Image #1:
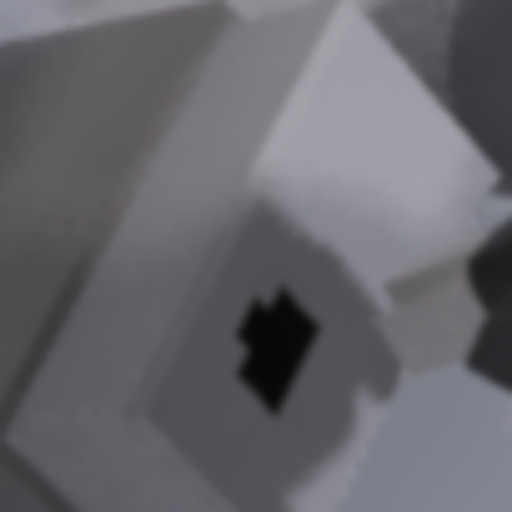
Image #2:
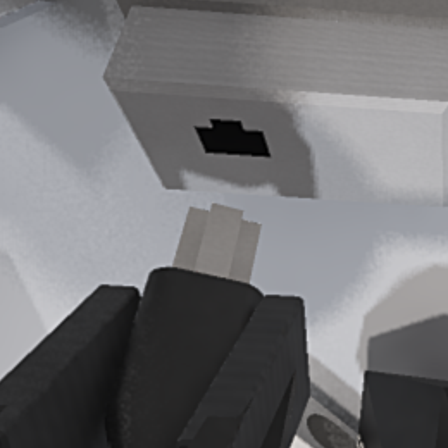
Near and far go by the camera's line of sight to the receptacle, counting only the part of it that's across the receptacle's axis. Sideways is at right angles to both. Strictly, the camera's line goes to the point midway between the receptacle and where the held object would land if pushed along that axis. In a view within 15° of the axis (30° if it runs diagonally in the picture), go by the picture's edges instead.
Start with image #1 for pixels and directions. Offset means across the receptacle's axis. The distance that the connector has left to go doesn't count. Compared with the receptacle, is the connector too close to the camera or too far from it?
Too far
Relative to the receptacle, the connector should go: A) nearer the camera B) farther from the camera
A
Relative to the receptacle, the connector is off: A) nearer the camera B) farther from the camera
B
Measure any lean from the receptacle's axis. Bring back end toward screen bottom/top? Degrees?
Toward screen bottom, 8°
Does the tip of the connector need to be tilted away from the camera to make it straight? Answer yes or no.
no
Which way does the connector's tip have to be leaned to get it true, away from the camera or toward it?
Toward
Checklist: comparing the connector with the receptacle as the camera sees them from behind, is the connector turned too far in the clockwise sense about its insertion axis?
Yes
